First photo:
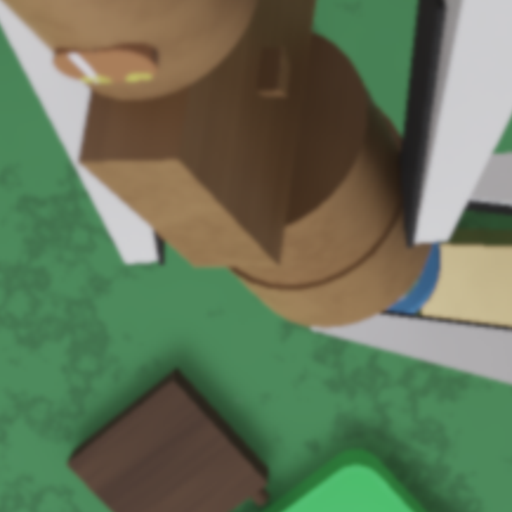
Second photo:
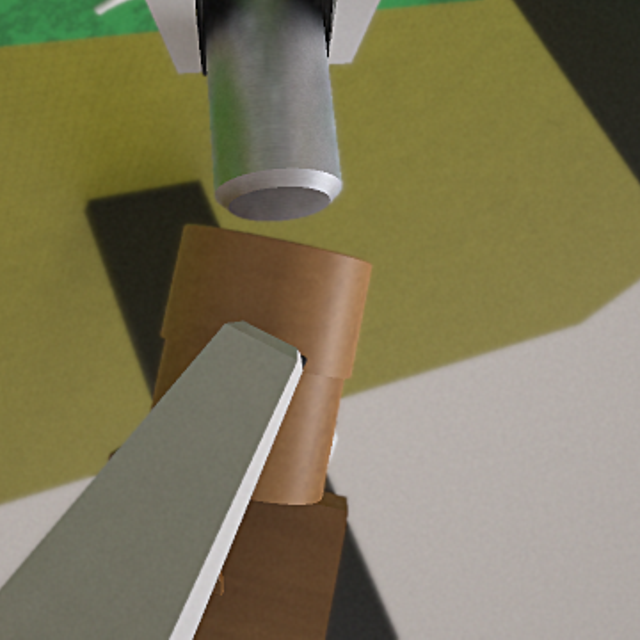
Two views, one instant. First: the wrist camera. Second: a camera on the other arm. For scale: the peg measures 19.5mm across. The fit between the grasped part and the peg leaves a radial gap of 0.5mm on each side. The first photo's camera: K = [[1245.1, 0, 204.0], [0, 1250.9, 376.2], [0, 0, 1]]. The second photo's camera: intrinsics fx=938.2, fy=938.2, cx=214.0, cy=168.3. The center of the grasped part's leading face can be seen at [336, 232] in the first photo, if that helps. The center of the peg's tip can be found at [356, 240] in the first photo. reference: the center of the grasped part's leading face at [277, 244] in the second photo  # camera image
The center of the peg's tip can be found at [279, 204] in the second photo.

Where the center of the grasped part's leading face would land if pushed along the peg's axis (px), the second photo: [274, 211]
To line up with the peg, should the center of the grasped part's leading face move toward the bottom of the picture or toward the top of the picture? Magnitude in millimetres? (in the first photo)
Down, 0.9 mm
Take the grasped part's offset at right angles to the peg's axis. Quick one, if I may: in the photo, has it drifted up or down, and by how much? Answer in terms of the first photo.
Up, 0.9 mm
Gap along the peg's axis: 5.3 mm
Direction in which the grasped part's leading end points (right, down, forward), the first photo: [0.37, 0.25, 0.89]
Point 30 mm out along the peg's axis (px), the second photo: [297, 407]
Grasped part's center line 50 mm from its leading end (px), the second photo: [209, 581]
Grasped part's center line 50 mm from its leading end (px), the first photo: [210, 68]
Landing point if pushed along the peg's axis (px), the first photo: [338, 234]
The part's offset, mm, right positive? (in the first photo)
-2.7 mm
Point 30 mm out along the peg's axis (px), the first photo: [342, 227]
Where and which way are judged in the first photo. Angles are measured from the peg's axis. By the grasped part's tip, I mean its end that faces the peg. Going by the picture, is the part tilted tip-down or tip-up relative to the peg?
tip-down
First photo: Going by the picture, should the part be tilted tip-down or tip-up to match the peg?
tip-up
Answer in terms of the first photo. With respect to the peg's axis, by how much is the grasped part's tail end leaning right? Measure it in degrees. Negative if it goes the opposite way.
-12
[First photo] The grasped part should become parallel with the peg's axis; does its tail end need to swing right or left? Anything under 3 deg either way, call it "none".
Right
